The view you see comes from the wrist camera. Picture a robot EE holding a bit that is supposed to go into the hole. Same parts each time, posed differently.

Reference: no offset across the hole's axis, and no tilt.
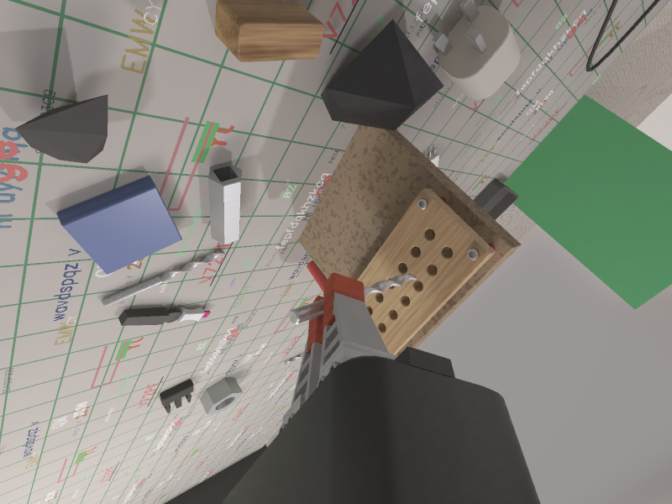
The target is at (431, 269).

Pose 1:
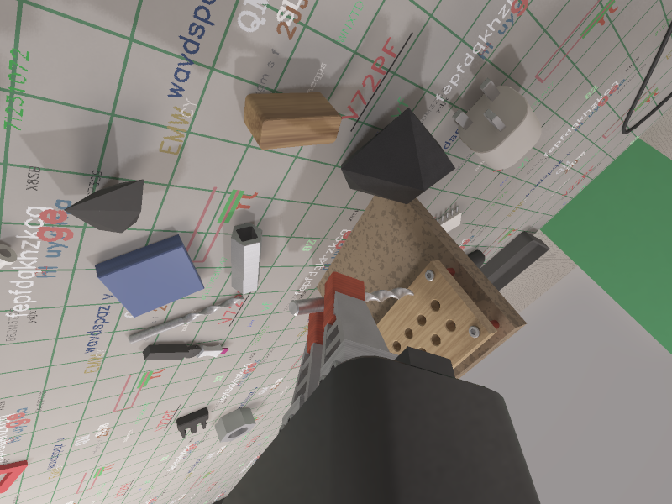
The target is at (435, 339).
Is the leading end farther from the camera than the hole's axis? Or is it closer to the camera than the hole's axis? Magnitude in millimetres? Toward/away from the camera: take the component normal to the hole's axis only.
11.1 mm closer

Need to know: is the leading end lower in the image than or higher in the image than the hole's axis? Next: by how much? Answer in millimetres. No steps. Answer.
27.3 mm higher
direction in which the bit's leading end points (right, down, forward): [0.69, 0.00, 0.72]
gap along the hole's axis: 22.4 mm
